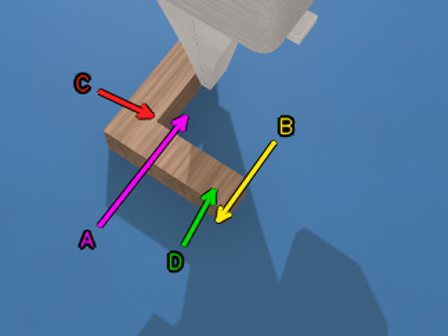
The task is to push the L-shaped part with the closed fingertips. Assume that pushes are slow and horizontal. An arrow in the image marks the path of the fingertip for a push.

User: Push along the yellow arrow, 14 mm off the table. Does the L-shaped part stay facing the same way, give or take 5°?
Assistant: No

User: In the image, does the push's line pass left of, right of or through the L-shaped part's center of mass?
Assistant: Right of it

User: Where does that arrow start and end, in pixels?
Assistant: From (274, 142) to (218, 220)
